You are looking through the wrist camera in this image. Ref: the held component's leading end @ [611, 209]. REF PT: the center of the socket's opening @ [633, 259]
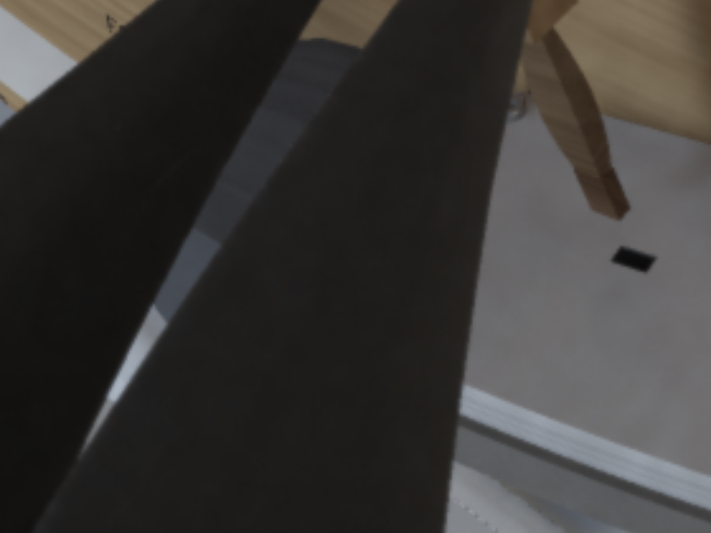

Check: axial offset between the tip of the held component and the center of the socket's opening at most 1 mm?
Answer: No
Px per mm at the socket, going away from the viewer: 4.8
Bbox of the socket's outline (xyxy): [612, 247, 655, 271]

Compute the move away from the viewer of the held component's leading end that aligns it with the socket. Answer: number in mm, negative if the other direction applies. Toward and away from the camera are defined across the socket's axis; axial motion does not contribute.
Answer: -3

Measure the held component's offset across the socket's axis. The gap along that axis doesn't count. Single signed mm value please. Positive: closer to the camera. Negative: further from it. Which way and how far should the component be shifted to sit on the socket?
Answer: 3

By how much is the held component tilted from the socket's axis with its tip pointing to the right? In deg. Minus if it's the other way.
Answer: 9

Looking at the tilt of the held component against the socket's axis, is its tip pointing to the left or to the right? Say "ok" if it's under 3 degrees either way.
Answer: Right
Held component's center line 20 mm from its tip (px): [569, 112]

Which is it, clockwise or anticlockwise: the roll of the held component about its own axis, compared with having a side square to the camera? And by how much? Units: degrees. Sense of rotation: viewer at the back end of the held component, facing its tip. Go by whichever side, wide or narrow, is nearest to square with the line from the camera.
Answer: 35 degrees anticlockwise
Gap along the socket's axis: 8 mm
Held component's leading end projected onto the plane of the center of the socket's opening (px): [618, 248]
